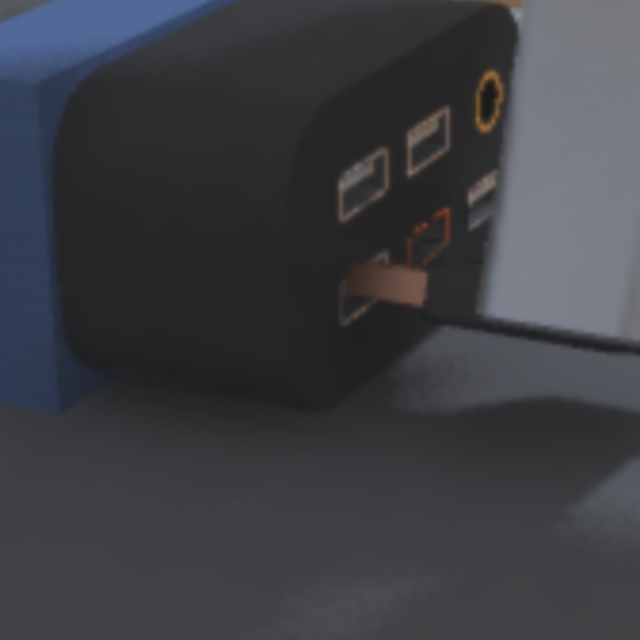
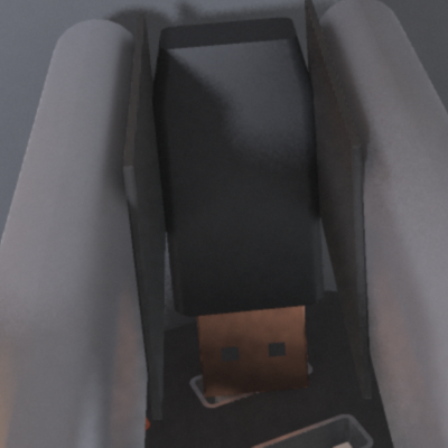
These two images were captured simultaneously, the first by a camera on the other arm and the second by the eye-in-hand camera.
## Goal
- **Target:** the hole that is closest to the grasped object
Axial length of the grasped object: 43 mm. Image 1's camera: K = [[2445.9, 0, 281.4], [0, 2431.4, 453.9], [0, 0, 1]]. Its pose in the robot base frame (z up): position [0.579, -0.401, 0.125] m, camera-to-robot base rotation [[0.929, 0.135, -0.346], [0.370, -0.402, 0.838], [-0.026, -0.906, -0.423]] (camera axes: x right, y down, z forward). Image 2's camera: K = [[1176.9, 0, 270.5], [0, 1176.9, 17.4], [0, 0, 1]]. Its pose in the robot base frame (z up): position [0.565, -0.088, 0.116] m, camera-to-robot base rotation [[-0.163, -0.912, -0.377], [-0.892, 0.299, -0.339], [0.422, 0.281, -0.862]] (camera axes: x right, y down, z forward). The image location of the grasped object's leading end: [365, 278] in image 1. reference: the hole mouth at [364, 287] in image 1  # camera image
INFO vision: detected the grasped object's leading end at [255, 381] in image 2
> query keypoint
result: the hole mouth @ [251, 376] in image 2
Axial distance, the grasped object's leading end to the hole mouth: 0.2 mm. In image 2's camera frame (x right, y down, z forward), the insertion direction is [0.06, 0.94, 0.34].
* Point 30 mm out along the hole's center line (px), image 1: [578, 323]
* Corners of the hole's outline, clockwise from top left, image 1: [342, 285], [385, 254], [385, 290], [342, 322]
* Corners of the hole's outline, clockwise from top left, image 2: [193, 381], [290, 348], [309, 371], [209, 406]
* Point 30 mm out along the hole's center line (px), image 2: [232, 143]
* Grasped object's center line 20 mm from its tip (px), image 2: [243, 229]
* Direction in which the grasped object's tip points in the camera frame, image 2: [0.06, 0.94, 0.34]
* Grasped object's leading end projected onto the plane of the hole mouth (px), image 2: [255, 382]
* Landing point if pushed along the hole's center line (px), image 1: [364, 278]
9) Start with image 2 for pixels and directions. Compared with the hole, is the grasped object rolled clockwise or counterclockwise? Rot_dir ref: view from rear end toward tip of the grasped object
Clockwise
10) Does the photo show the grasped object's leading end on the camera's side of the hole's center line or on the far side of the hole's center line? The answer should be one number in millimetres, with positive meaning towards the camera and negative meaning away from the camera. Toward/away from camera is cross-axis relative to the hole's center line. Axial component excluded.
1.3
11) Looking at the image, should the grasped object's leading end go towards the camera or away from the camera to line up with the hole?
Away
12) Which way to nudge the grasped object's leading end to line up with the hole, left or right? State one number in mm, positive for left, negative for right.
0.5
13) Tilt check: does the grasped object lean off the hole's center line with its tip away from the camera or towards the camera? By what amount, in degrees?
0 degrees
